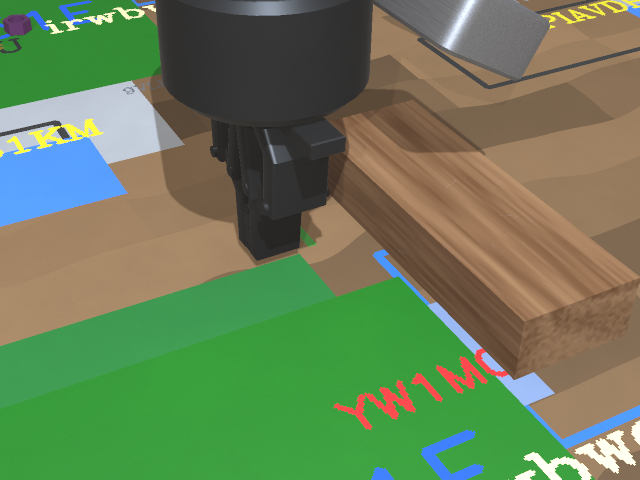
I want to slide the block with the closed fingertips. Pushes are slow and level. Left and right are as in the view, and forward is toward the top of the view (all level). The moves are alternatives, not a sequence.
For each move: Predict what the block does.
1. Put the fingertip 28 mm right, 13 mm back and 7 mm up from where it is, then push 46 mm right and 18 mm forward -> It slides along with almost no turn.
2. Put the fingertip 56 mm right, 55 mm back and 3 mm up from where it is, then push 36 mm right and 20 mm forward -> It slides, and turns counterclockwise by about 20° (seen from above).
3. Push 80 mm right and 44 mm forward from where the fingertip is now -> It slides, and turns clockwise by about 40° (seen from above).
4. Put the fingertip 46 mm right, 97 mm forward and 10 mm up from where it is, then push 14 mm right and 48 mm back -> It slides along with almost no turn.
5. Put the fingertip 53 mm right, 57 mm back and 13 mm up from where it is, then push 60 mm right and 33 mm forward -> It slides, and turns counterclockwise by about 35° (seen from above).
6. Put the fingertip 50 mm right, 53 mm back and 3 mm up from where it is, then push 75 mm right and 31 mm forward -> It slides, and turns counterclockwise by about 45° (seen from above).
